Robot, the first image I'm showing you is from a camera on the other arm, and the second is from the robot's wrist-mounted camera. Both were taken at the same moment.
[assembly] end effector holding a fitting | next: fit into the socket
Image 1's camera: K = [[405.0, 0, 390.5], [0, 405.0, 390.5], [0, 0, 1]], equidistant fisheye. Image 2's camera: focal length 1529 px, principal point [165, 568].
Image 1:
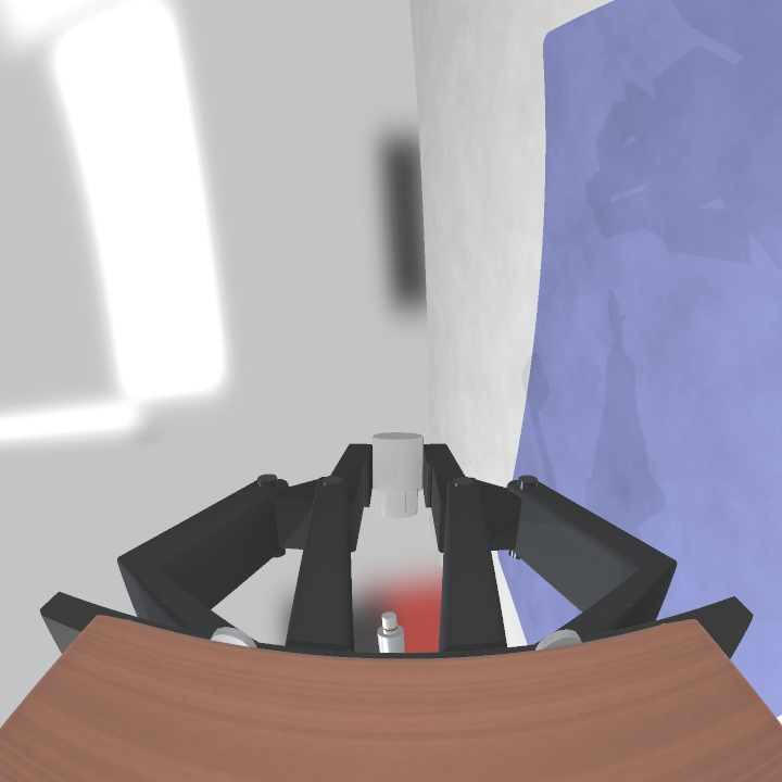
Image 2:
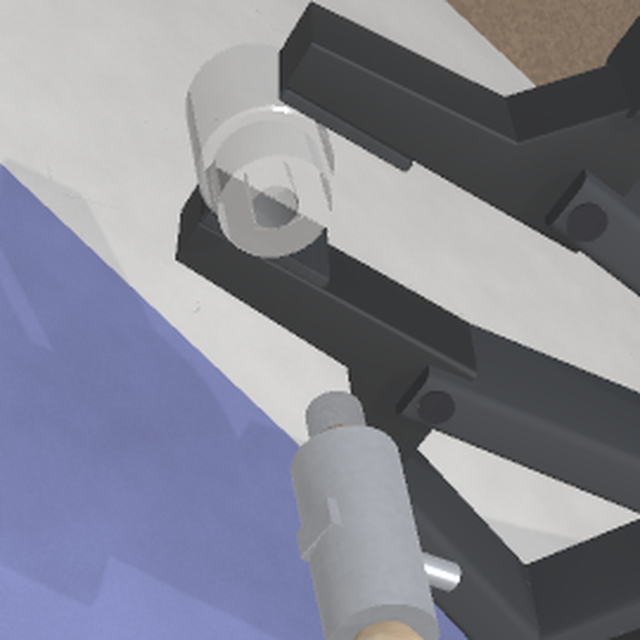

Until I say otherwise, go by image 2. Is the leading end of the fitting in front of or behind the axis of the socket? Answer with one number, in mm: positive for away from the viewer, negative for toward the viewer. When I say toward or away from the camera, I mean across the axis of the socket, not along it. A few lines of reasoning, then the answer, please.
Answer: Image 2: tip at [333, 411], socket at [275, 207]
Image 1: tip at [388, 615], socket at [397, 511]
Let g be the gap along the axis, d the offset away from image 2's camera, and s the offset to the right in image 2
s ≈ 0.7 mm
In image 2 it looks 18.3 mm out along the axis: 0.52 g + 0.85 d = 18.3
In image 1 it looks 37.3 mm out along the axis: 0.94 g + 0.23 d + 0.23 s = 37.3
Solving: g = 40.3 mm, d = -3.1 mm
Answer: -3.1
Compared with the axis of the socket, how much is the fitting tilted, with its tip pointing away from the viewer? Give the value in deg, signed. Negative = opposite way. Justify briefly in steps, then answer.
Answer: If it were straight, the fitting would be seen about 39° from end-on
It's seen about 44° from end-on
Its tail end leans 44 - 39 = 5° away from the viewer, so its tip points toward the viewer
Answer: -5
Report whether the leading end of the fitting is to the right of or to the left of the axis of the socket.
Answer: right
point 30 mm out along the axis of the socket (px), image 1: [396, 594]
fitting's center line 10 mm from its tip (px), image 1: [391, 638]
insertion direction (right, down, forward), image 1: [0.00, -1.00, -0.04]
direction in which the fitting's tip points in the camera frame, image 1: [-0.07, -1.00, 0.01]
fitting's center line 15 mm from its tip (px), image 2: [360, 535]
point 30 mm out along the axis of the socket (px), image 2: [315, 372]
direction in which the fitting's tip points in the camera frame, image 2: [-0.08, -0.75, 0.66]
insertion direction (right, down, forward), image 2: [-0.08, -0.69, 0.72]
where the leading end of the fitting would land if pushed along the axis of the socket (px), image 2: [275, 182]
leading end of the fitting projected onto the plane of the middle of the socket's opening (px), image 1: [389, 509]
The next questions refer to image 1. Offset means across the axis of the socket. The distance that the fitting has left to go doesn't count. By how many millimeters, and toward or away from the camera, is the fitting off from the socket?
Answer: 1.6 mm away from the camera.
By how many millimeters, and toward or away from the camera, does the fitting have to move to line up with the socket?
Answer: 1.6 mm toward the camera.
